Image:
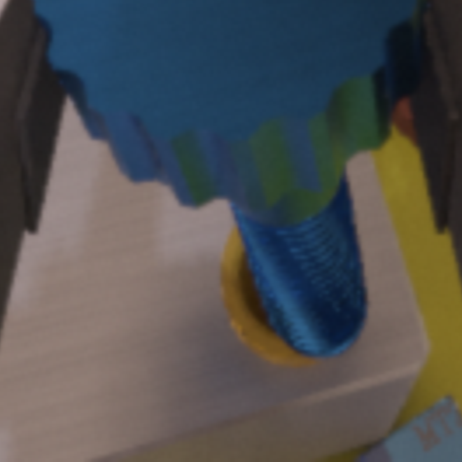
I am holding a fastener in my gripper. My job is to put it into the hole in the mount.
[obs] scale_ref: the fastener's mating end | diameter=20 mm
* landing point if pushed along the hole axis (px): (317, 305)
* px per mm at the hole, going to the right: 5.0
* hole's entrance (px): (292, 271)
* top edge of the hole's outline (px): (290, 211)
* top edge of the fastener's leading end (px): (315, 249)
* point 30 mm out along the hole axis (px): (295, 223)
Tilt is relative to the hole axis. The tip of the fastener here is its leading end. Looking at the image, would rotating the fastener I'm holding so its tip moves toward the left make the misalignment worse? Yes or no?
No
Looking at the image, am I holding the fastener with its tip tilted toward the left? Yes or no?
No
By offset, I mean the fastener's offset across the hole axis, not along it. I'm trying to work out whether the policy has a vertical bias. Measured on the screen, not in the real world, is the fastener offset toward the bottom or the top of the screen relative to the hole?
Bottom
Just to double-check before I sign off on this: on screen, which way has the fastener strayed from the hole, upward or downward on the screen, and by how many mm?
Downward, 6 mm
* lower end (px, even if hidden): (317, 300)
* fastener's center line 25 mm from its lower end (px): (303, 245)
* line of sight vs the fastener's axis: 20°
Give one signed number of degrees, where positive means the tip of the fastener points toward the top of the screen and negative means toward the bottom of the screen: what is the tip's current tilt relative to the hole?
-7
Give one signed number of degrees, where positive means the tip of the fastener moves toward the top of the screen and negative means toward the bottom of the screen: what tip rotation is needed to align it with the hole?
7
